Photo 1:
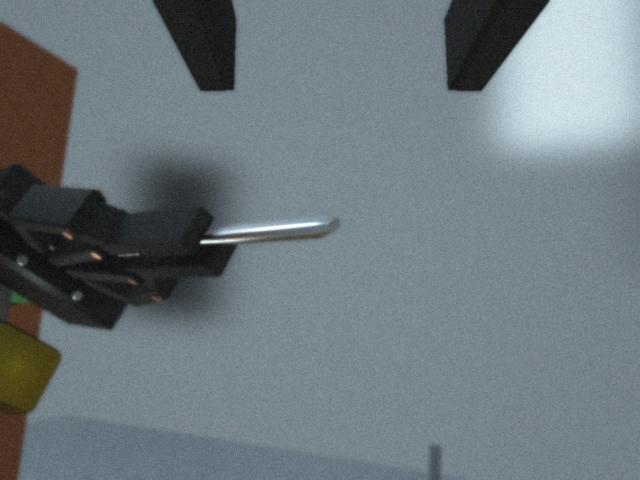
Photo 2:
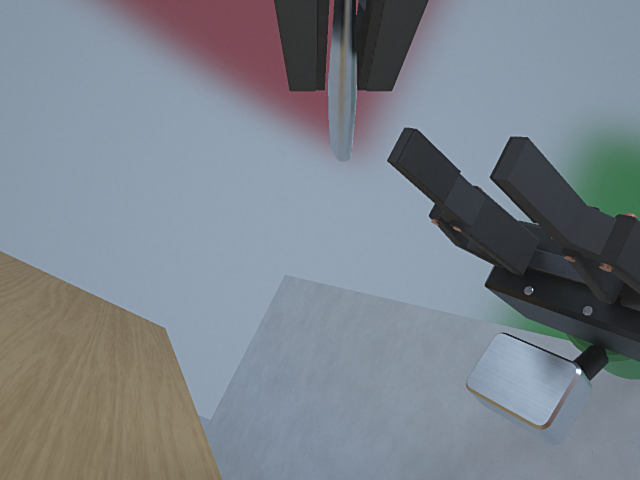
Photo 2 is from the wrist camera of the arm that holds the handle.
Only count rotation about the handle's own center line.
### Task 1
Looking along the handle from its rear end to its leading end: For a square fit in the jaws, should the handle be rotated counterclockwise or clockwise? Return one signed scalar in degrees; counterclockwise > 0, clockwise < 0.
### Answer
-26

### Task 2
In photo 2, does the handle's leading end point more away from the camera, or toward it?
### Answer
away

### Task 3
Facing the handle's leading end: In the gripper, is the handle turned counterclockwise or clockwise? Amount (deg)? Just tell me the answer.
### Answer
26° clockwise

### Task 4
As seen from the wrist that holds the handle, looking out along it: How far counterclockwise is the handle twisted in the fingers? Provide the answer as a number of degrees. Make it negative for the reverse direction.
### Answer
+26

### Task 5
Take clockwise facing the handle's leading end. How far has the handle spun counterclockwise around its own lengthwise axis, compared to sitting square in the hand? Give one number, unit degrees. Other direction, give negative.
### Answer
-26
